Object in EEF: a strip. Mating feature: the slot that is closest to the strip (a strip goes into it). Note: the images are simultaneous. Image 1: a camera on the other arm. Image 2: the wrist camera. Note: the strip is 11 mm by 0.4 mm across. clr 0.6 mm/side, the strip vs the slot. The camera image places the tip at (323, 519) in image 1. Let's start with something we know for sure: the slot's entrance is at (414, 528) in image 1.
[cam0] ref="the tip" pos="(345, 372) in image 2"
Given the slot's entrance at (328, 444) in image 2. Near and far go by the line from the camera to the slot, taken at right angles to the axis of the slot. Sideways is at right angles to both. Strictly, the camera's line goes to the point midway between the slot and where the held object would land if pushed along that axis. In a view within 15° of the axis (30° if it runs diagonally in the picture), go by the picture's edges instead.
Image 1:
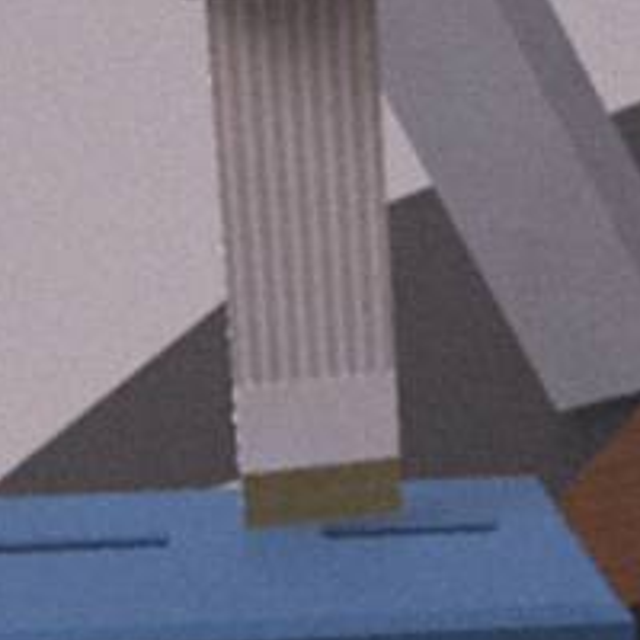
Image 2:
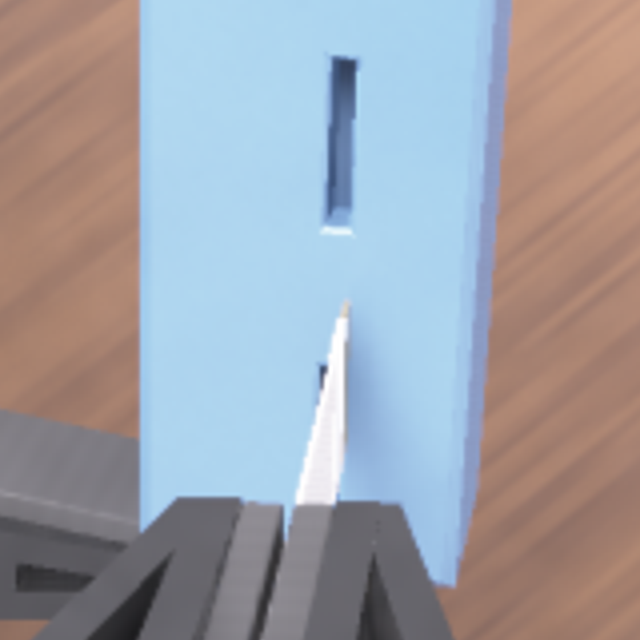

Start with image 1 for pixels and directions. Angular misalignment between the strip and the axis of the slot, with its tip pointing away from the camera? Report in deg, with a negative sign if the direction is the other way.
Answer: -3
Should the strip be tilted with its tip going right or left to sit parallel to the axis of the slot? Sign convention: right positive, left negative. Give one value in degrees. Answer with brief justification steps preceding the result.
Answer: Tip at (323, 519)
30 mm back along its center line: (295, 77)
If it were straight, that would be at (330, 80)
The difference has a component of 36.0 px left
At about 15.74 px/mm, that's 36.0 / 15.74 = 2.3 mm
Its back end leans asin(2.3 / 30) = 4° that way, so its tip points right
Answer: -4
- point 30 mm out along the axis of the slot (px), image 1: (429, 90)
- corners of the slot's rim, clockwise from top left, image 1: (324, 527), (498, 519), (504, 529), (327, 537)
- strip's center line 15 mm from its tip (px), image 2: (325, 461)
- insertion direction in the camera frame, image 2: [0.08, -0.44, 0.90]
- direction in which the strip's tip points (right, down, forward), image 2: [0.00, -0.38, 0.92]
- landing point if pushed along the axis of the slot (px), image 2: (346, 369)
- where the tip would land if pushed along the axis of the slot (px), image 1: (323, 526)
